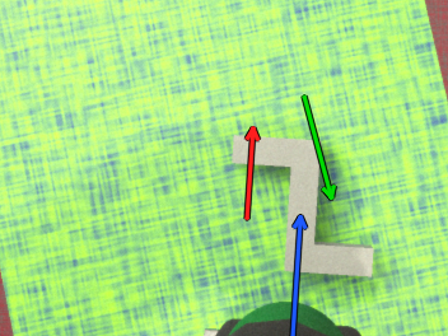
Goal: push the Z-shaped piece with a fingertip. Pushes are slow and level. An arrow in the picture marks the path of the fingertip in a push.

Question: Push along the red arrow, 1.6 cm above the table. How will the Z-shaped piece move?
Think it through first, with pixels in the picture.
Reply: The push goes from (247, 218) to (253, 128).
In the picture, it goes mostly up.
The center of mass is at (303, 204).
The push's line passes left of the center of mass.
Pushing up, left of the center of mass, turns it clockwise.
Answer: It slides, and turns clockwise by about 15° (seen from above).
